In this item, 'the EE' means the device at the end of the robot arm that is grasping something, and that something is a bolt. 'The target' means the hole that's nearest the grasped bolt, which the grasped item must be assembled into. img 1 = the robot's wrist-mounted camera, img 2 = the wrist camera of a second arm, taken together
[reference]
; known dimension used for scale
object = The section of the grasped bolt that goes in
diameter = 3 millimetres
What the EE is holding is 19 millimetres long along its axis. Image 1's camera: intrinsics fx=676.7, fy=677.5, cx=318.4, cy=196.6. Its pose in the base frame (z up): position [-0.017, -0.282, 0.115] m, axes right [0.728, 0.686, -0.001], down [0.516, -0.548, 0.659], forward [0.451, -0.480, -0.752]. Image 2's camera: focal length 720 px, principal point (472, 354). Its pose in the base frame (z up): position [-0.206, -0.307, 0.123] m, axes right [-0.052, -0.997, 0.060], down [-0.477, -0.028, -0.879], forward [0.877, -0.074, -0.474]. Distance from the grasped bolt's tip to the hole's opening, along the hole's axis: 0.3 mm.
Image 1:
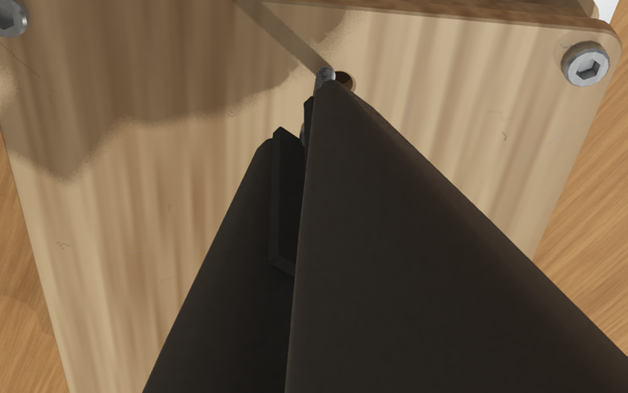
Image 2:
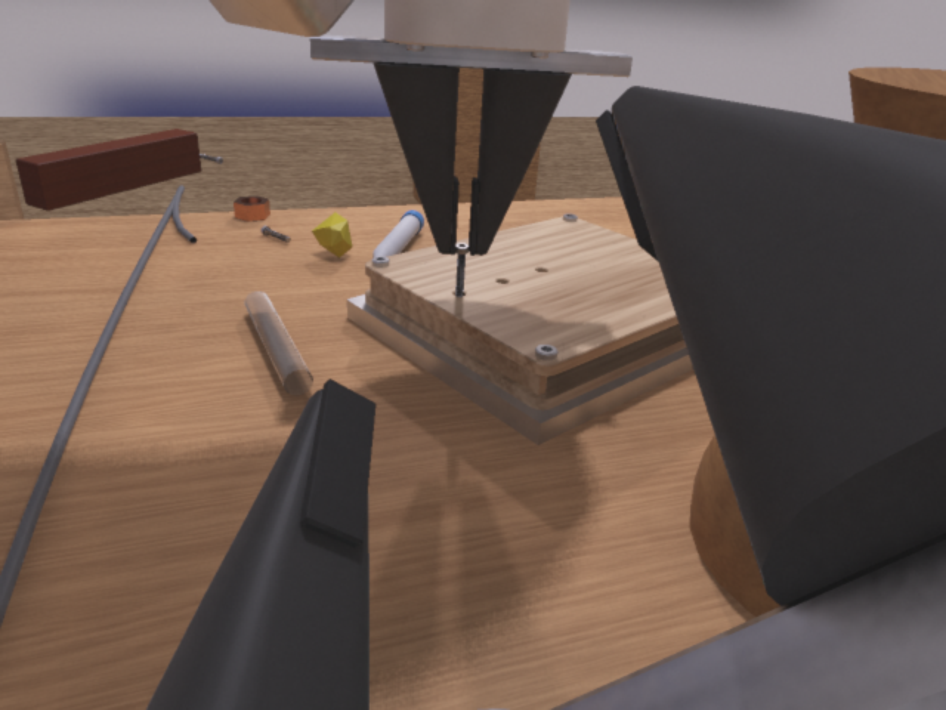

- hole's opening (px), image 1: (338, 85)
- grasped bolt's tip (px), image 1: (326, 74)
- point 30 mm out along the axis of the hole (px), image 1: (343, 215)
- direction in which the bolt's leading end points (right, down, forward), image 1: [0.07, -0.60, 0.80]
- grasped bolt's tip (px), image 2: (459, 295)
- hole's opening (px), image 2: (459, 293)
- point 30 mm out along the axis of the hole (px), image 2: (464, 208)
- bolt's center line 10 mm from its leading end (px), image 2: (460, 269)
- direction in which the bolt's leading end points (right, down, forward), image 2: [-0.06, 0.82, 0.56]
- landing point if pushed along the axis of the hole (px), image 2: (459, 296)
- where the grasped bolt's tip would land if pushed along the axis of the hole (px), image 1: (325, 73)
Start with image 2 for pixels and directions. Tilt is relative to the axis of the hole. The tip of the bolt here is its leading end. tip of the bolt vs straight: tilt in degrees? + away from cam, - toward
+6°
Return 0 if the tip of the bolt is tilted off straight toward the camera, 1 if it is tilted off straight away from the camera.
1
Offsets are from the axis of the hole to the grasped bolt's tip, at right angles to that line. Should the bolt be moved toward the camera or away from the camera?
away from the camera
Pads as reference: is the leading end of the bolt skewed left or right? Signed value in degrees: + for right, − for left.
1
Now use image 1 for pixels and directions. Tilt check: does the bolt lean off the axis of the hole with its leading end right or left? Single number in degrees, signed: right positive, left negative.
4
